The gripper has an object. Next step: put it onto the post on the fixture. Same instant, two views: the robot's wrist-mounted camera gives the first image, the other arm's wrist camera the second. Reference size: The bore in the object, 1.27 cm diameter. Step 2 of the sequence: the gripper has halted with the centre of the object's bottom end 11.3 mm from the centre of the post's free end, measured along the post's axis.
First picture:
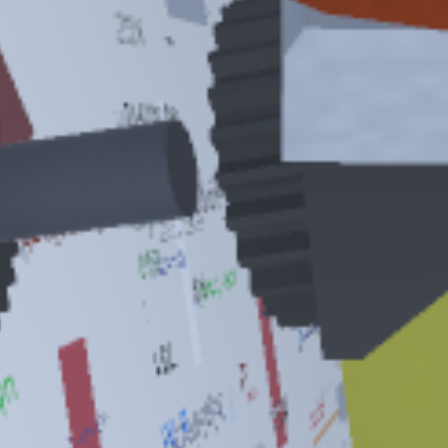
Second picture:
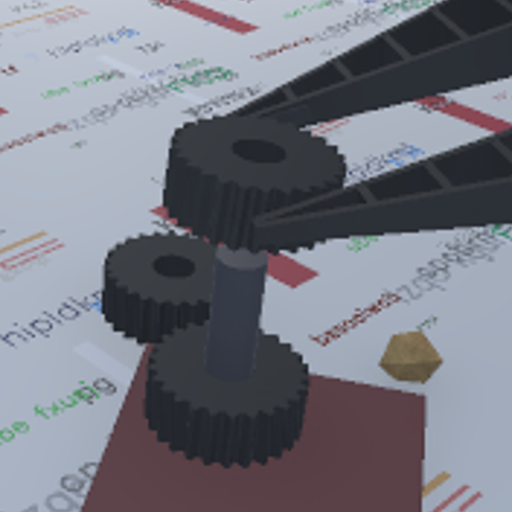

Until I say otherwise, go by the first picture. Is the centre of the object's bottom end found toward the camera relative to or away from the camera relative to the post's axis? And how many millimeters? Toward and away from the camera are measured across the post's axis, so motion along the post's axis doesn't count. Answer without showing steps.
Toward, 1.4 mm
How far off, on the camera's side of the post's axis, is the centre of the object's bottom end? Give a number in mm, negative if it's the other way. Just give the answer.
1.4
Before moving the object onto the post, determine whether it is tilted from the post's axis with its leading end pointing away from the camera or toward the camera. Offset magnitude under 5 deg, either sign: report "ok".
ok
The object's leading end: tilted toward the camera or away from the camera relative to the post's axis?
Away
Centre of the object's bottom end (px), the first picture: [267, 164]
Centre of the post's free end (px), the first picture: [183, 168]
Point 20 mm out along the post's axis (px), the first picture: [336, 146]
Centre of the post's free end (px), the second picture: [242, 255]
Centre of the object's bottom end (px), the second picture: [248, 210]
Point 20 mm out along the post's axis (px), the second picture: [251, 181]
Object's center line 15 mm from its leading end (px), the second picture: [258, 153]
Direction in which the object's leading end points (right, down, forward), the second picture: [-0.10, 0.88, 0.47]
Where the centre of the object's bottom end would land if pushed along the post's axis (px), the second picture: [243, 251]
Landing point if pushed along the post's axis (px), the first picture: [181, 176]
